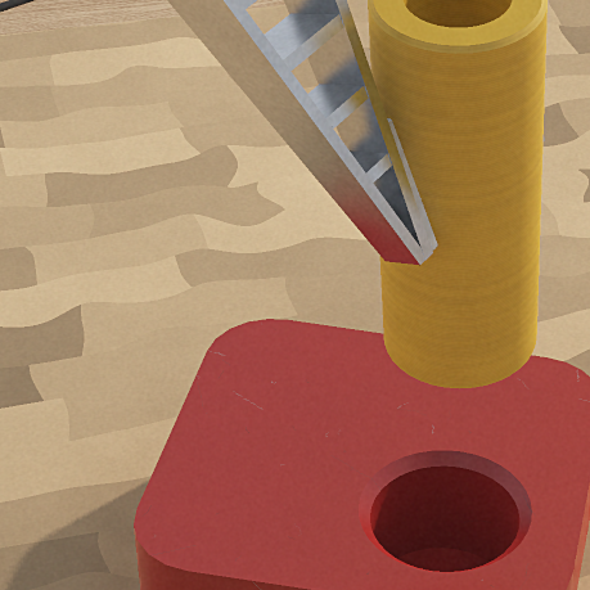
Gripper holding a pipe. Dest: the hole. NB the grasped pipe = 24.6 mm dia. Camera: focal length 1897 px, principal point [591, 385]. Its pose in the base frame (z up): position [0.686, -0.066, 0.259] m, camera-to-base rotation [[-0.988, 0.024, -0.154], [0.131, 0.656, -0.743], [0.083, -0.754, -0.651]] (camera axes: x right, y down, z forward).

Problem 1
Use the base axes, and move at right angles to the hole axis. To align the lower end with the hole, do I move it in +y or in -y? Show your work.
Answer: Move right ≈ -1.1 mm, along [-0.99, 0.11, 0.00]
Move away from the camera ≈ -1.7 mm, along [-0.11, -0.99, 0.00]
y: -1.1 × 0.11 + -1.7 × -0.99 = 1.6 mm
Final answer: +y
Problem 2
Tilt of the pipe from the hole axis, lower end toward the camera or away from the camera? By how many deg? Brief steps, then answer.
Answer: If it were straight, the pipe would be seen about 51° from end-on
It's seen about 46° from end-on
Its top leans 51 - 46 = 5° toward the camera, so its lower end points away from the camera
Final answer: away, 5 degrees
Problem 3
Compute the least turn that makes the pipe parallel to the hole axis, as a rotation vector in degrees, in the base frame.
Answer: [4, -3, 0]
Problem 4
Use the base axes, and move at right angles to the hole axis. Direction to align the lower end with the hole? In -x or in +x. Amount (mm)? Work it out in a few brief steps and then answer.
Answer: Move right ≈ -1.1 mm, along [-0.99, 0.11, 0.00]
Move away from the camera ≈ -1.7 mm, along [-0.11, -0.99, 0.00]
x: -1.1 × -0.99 + -1.7 × -0.11 = 1.3 mm
Final answer: +x, 1.3 mm
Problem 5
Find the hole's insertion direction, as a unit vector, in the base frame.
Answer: [0.00, 0.00, -1.00]
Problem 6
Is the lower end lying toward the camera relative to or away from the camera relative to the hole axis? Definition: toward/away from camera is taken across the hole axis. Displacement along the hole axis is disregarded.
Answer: away
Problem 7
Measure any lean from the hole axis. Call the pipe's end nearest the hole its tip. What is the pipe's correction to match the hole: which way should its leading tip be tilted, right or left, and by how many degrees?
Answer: Left, 2 degrees
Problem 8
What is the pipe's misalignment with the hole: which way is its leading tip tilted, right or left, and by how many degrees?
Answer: Right, 2 degrees
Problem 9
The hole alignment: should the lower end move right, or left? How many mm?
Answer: left, 1.1 mm
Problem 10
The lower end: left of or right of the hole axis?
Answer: right
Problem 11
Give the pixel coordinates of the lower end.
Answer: [460, 333]
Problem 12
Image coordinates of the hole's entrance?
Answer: [445, 509]
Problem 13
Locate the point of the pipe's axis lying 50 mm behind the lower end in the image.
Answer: [458, 80]
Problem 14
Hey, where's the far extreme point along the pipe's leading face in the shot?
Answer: [462, 282]
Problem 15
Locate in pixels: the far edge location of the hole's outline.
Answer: [448, 458]
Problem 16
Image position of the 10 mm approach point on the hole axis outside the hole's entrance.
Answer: [447, 467]
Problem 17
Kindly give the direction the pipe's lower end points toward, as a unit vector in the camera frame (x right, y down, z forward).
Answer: [-0.04, 0.70, 0.71]
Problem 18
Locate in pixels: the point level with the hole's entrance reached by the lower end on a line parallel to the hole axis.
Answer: [452, 502]
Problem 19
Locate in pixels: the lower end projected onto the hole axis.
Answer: [453, 340]
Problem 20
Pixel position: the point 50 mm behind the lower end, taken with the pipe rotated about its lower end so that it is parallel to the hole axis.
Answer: [473, 64]
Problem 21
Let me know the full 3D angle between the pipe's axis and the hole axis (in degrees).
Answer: 5 degrees
